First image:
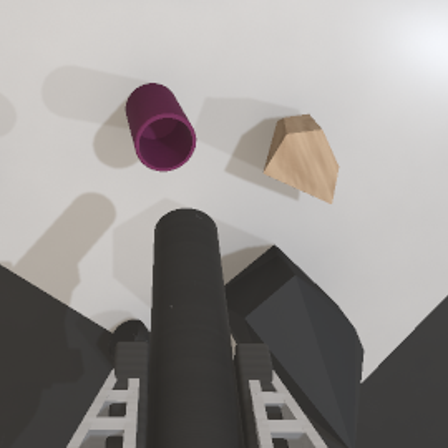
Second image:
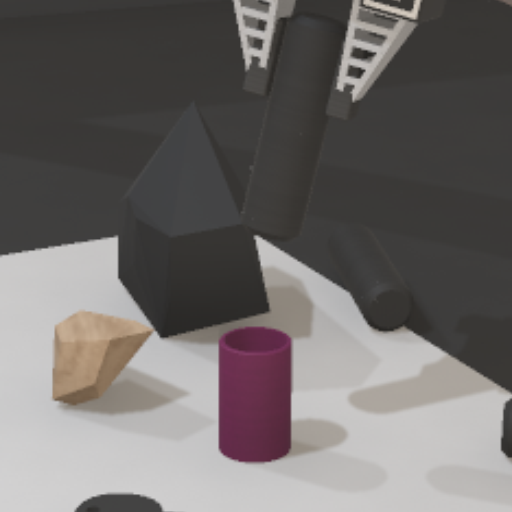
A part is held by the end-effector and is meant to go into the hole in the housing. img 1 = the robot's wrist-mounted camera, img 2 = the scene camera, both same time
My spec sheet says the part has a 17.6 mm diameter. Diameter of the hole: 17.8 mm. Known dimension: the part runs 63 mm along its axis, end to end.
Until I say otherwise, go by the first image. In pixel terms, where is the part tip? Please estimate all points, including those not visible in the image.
(185, 228)

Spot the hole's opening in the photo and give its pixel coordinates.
(166, 143)

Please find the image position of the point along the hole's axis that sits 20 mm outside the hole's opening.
(177, 172)

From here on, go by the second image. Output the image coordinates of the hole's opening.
(255, 339)

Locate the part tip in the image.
(269, 233)

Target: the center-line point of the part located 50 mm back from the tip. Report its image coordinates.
(310, 63)

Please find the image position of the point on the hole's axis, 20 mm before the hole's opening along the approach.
(256, 273)

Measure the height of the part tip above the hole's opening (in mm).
27.2 mm

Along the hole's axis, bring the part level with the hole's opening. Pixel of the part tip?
(268, 322)

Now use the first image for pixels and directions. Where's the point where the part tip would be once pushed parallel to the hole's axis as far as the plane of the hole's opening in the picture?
(168, 181)

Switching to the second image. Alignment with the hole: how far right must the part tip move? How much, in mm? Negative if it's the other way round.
-3.4

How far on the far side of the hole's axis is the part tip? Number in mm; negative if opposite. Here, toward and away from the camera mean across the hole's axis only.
13.2

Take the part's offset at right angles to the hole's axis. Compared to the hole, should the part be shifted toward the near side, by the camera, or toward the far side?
Toward the near side, 13.2 mm.

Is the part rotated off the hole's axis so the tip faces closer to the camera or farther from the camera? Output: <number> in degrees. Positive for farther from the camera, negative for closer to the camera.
-6

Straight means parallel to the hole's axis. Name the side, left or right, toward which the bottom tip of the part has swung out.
left

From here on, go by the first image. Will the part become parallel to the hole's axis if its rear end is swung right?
yes

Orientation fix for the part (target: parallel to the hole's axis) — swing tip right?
no
